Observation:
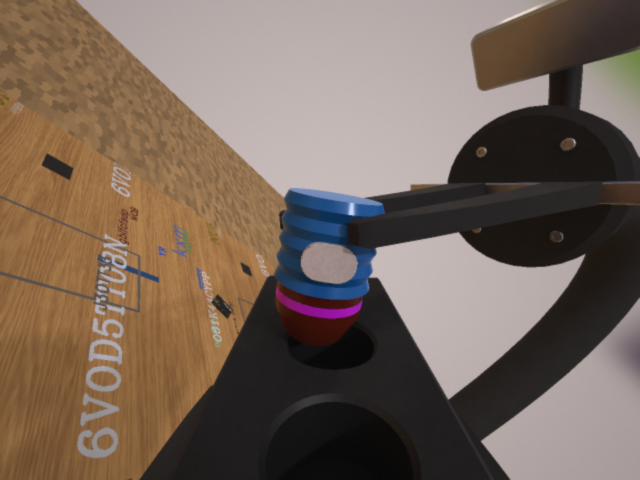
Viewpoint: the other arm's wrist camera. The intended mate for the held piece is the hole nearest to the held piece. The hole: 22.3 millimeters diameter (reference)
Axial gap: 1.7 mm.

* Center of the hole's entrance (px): [330, 339]
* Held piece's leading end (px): [313, 328]
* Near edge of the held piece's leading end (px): [311, 345]
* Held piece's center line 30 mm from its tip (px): [332, 217]
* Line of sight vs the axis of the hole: 59°
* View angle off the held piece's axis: 60°
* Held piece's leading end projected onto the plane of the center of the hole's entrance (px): [313, 334]
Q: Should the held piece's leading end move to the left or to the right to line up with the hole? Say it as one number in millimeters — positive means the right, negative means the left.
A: 4.6
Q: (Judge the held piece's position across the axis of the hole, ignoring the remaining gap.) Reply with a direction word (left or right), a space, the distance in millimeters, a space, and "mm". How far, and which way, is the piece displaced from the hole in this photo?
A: left 4.6 mm
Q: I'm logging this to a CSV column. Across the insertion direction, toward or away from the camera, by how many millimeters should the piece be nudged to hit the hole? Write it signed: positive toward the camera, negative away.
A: 2.0
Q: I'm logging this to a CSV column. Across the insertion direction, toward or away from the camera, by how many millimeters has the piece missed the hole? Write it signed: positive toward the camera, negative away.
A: -2.0
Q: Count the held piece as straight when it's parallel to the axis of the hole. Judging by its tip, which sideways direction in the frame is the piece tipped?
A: Left
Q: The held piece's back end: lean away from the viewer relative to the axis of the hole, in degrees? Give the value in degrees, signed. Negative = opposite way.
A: -1
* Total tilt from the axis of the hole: 8°
